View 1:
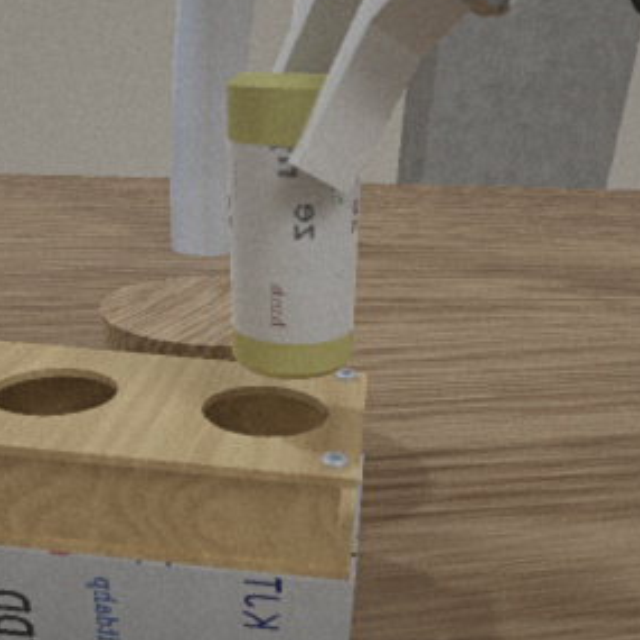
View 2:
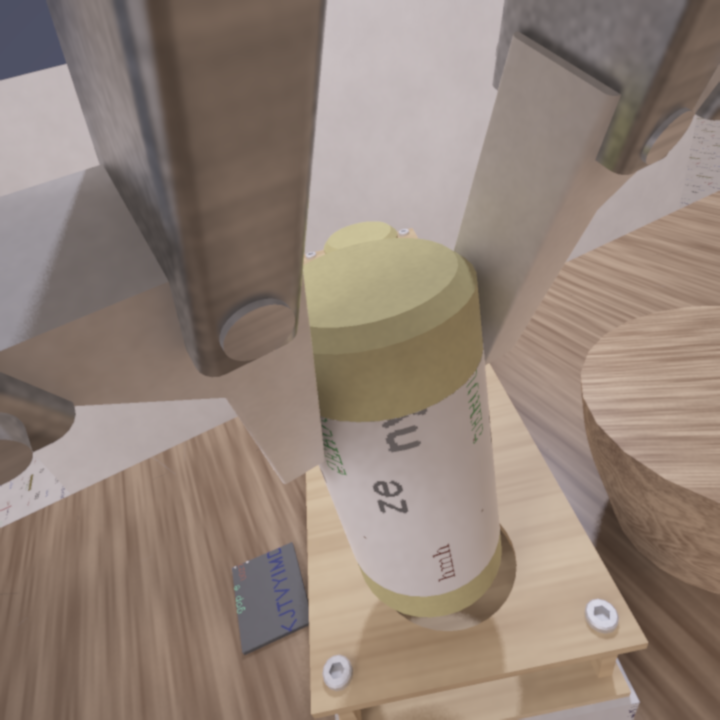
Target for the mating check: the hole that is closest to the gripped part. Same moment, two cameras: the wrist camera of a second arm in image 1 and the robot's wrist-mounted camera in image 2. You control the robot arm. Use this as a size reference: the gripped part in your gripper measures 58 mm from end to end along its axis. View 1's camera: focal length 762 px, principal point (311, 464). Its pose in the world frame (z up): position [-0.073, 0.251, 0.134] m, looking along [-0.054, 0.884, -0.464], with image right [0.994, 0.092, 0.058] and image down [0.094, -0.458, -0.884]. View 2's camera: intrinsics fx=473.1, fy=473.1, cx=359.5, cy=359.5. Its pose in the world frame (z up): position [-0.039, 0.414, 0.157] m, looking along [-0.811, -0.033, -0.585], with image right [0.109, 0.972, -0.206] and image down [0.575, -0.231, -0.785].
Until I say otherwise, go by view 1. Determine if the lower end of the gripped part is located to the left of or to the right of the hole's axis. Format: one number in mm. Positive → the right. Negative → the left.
+5.8
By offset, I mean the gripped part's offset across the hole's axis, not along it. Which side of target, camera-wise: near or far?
Near.
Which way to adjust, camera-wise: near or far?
Far.
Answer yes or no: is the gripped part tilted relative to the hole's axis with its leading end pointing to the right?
Yes
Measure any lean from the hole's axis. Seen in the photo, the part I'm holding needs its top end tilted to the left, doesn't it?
No
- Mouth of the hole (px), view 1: (265, 409)
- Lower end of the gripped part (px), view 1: (292, 361)
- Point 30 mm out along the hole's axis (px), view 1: (269, 285)
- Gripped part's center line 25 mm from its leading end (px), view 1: (293, 249)
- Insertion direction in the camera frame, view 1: [-0.06, 0.88, 0.46]
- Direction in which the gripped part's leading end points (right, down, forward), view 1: [-0.02, 0.88, 0.47]
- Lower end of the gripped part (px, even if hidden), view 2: (429, 550)
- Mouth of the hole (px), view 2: (443, 557)
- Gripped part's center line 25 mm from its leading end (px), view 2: (407, 461)
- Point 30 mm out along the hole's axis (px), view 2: (426, 467)
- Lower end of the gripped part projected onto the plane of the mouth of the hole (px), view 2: (437, 587)
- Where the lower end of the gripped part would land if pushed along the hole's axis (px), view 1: (289, 416)
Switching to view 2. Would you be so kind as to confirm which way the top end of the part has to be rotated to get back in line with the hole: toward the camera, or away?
Toward
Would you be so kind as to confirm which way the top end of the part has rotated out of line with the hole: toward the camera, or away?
Away
